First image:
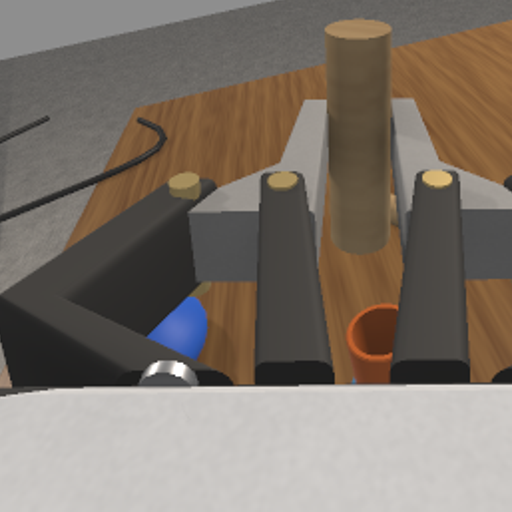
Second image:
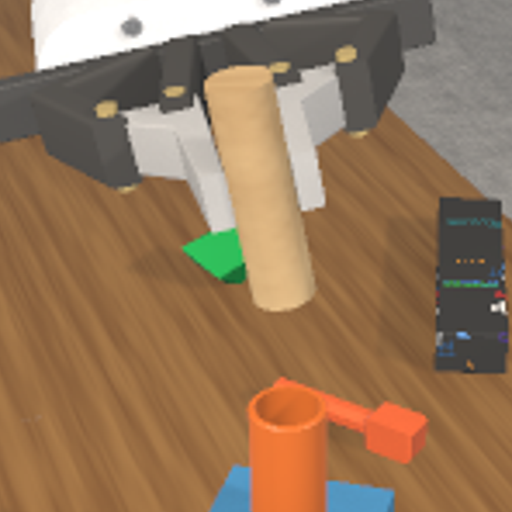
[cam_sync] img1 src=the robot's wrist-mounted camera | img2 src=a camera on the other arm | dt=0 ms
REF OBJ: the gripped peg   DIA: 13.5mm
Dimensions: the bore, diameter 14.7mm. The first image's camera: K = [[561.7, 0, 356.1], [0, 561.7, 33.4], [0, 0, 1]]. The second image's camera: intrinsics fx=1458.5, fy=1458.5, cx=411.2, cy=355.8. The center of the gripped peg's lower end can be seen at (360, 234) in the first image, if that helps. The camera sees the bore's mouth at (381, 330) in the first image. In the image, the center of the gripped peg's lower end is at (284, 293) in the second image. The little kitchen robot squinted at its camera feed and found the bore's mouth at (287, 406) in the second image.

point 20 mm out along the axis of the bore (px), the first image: (366, 263)
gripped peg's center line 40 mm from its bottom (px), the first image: (358, 71)
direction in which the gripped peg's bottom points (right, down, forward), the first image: [0.01, 0.95, 0.30]
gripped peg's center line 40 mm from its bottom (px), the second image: (247, 123)
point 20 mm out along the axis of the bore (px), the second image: (286, 330)
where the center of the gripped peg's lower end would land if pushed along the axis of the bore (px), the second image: (286, 404)
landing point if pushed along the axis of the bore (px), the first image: (381, 333)
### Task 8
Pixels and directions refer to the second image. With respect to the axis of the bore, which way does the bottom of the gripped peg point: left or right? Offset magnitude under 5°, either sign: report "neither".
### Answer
right
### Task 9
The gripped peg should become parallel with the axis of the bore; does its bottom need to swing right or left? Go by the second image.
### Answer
left
